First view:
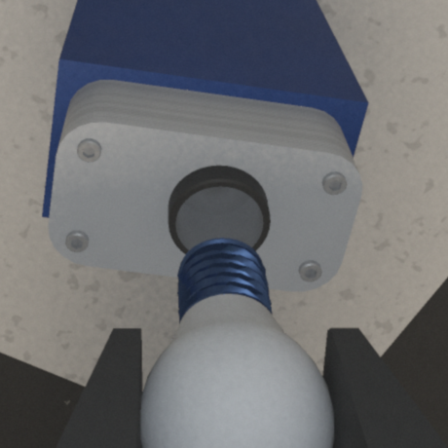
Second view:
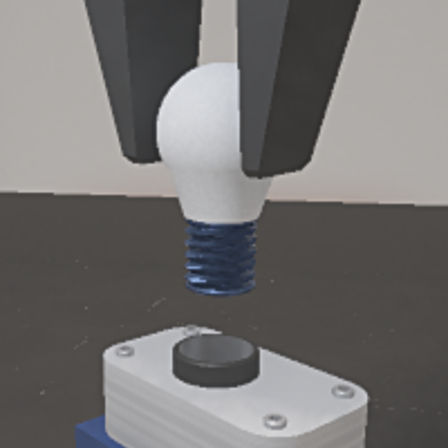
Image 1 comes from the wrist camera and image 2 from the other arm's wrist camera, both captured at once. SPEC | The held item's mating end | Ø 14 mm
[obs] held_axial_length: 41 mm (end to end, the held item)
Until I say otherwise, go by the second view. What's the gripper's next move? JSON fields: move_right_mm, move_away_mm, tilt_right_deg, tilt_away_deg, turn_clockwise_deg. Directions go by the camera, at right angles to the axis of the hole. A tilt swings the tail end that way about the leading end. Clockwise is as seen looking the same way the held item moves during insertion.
{"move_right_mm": -0.5, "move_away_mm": 0.1, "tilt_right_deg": 0, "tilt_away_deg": 0, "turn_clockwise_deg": 0}
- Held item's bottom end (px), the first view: (221, 271)
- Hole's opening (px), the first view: (219, 224)
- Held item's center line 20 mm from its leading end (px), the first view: (230, 364)
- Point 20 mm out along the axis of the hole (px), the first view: (227, 300)
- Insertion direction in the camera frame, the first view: [0.00, -0.41, 0.91]
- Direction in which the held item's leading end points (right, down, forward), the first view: [0.00, -0.41, 0.91]
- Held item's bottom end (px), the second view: (219, 286)
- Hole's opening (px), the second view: (216, 348)
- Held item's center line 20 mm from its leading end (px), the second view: (222, 183)
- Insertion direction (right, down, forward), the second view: [0.00, 0.95, 0.32]
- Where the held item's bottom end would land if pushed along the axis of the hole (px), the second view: (218, 348)
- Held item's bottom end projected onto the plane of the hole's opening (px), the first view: (216, 225)
